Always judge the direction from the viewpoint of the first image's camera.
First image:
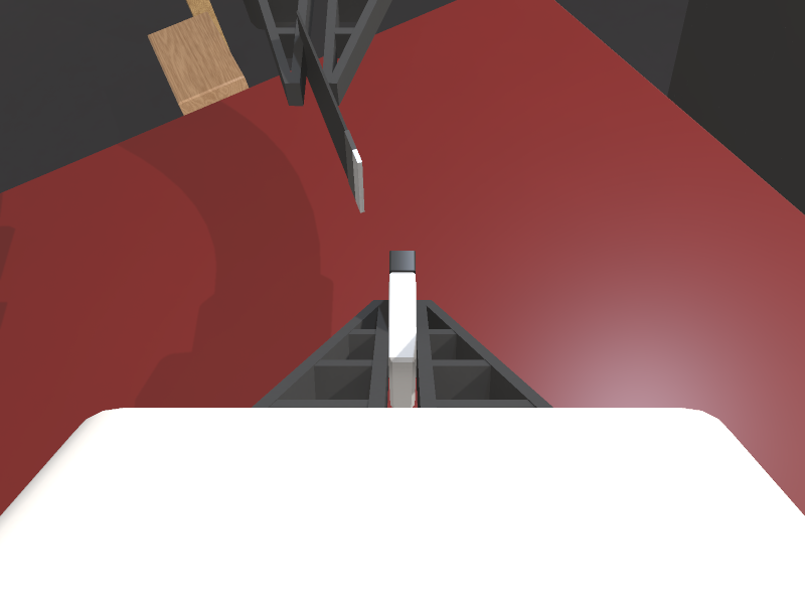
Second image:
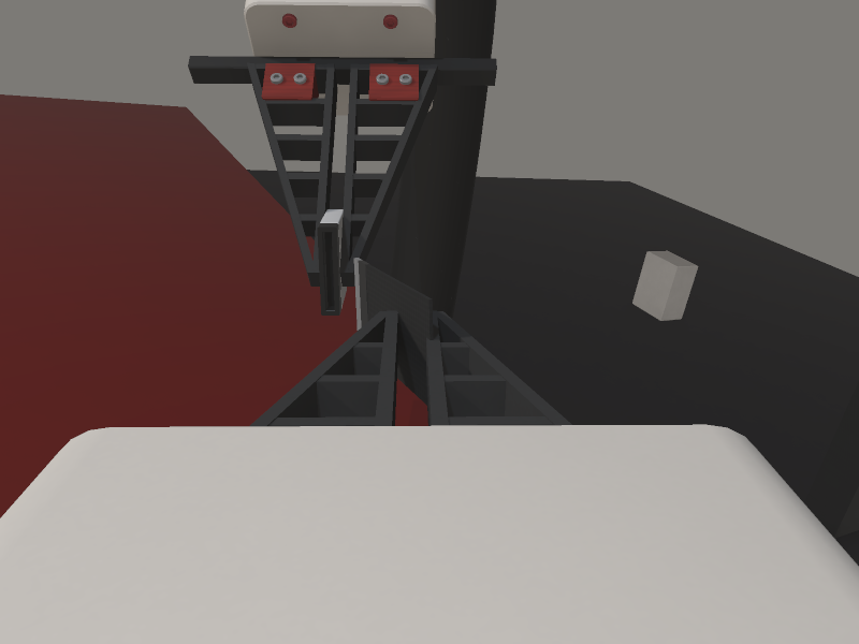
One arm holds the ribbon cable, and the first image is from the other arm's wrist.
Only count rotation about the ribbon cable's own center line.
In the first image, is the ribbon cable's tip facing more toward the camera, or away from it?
Toward

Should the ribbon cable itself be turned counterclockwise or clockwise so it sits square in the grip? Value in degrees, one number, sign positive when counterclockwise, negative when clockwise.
2
